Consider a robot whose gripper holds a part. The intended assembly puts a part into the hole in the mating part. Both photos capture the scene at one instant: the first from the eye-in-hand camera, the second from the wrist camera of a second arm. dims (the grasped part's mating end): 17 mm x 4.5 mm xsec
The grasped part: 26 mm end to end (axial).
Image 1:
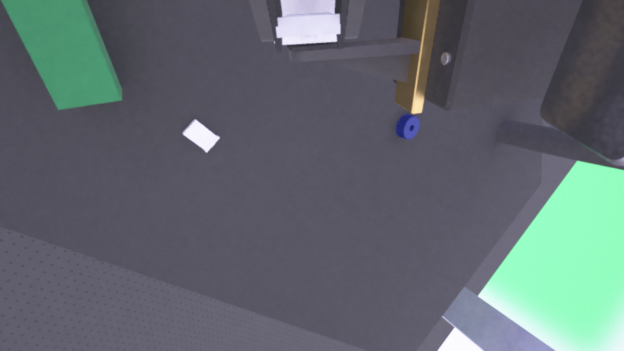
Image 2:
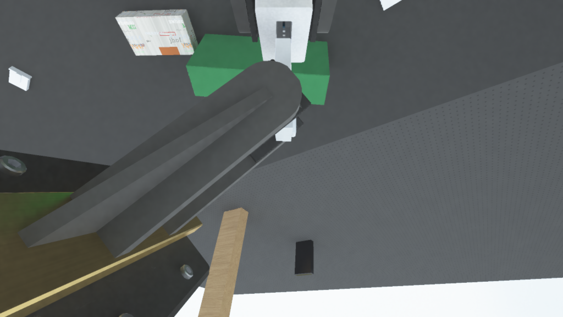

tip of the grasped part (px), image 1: x=308, y=21
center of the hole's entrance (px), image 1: x=308, y=21
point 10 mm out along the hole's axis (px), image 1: x=308, y=22
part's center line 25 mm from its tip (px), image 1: x=308, y=25
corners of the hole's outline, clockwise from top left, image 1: x=284, y=15, x=330, y=12, x=330, y=26, x=286, y=29
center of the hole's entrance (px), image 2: x=283, y=39
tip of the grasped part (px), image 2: x=283, y=54
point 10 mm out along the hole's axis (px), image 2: x=284, y=69
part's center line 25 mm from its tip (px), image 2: x=283, y=130
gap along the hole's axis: 5 mm
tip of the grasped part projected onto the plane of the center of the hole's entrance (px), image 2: x=283, y=39
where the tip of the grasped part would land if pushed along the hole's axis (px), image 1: x=308, y=20

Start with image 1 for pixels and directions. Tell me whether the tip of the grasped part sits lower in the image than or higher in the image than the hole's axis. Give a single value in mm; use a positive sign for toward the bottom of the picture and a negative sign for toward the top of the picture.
0
